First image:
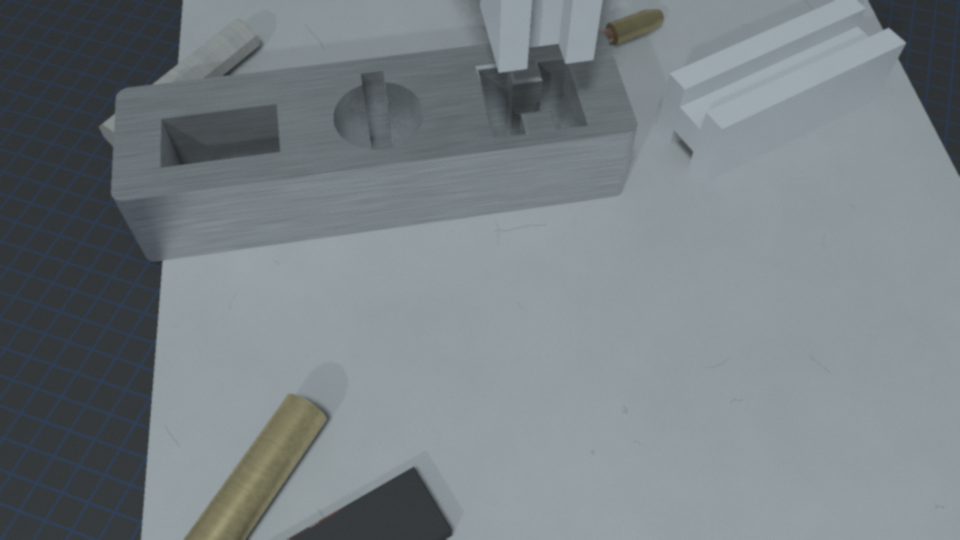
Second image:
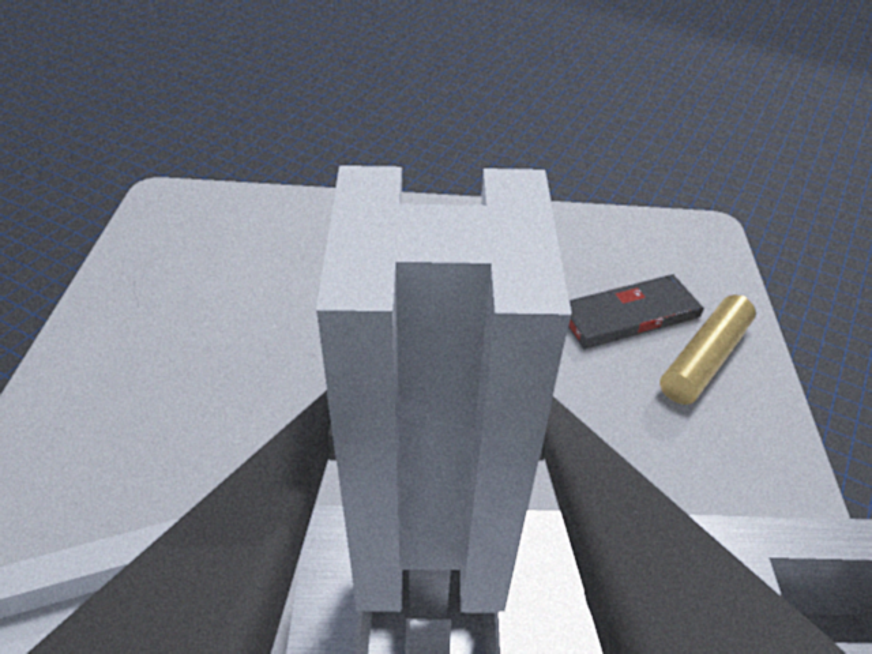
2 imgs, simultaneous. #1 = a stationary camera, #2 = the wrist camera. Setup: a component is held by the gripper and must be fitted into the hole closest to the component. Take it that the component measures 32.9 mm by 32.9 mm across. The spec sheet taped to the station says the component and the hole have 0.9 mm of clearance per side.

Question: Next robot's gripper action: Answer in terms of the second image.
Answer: Shift the component 1.9 mm away from the camera. Then guide it straight in.
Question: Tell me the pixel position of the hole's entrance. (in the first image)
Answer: (531, 95)
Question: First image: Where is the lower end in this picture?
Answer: (535, 32)
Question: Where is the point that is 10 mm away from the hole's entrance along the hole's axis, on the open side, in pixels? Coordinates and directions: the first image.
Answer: (533, 75)
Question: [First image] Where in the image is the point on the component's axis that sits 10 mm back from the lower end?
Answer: (537, 10)
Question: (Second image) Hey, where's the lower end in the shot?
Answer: (431, 542)
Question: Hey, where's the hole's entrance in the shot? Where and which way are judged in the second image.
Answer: (429, 589)
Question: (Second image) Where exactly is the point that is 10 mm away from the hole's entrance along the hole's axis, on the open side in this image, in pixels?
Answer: (430, 571)
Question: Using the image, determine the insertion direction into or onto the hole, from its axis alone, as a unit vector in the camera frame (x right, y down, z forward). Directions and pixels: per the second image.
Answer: [-0.03, 0.70, 0.71]
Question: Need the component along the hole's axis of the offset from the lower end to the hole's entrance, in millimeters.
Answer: 28.9 mm
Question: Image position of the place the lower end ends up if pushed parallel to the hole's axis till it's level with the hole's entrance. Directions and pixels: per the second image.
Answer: (429, 596)
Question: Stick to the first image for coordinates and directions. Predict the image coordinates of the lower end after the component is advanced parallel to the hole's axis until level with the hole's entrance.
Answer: (531, 91)
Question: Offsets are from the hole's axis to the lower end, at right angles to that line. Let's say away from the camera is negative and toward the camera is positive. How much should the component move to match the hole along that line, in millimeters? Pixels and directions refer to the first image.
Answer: +1.8 mm
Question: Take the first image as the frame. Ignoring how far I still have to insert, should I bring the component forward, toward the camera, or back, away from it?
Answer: I should bring it forward.
